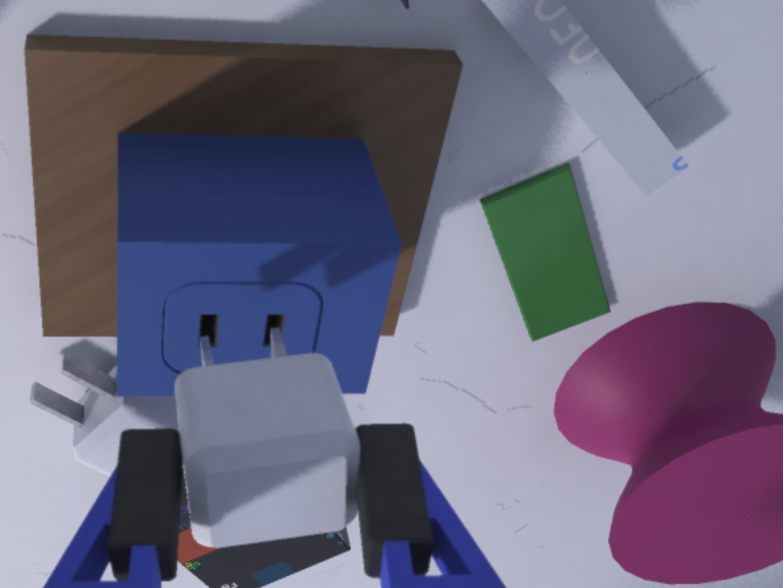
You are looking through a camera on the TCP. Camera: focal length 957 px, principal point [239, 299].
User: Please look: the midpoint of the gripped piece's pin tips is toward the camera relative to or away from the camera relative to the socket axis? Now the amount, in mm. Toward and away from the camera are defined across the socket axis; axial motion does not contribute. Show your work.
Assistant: Tip at [239, 345], socket at [241, 330]
Gap along the axis ≈ 10.2 mm
Pushed straight in, it lands at [234, 307]
Its miss has a component of 23.7 px toward the camera
Scale that way ≈ 3.89 px/mm
Offset = 23.7 / 3.89 = 6.1 mm
Answer: 6.1 mm toward

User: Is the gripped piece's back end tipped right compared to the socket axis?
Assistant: yes

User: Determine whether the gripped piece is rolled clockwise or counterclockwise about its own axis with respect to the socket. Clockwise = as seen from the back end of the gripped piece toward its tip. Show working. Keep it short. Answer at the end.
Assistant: Across its tip, its midline runs from [200, 349] to [278, 340]
Matched to the socket, that would run from [200, 346] to [278, 344]
So it's rolled about 7° counterclockwise
Answer: counterclockwise

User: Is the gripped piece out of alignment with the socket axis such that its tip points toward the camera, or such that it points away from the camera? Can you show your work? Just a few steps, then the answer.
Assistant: If it were straight, the gripped piece would be seen about 44° from end-on
It's seen about 37° from end-on
Its back end leans 44 - 37 = 7° toward the camera, so its tip points away from the camera
Answer: away

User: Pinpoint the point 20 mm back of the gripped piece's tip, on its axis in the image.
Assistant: [257, 417]

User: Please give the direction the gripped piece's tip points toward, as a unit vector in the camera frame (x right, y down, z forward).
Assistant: [-0.14, -0.55, 0.82]

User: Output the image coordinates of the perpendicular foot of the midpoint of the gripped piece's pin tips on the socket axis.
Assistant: [246, 368]
